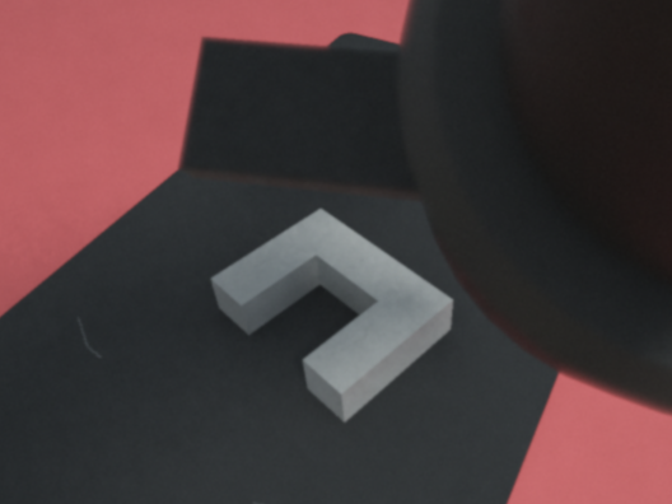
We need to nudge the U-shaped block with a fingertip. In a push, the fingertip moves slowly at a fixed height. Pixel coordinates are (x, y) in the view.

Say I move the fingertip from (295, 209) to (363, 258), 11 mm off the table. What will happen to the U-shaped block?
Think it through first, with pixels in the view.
In the view, it goes mostly right.
The center of mass is at (339, 297).
The push's line passes above the center of mass.
Pushing right, above the center of mass, turns it clockwise.
Answer: It slides, and turns clockwise by about 20° (seen from above).
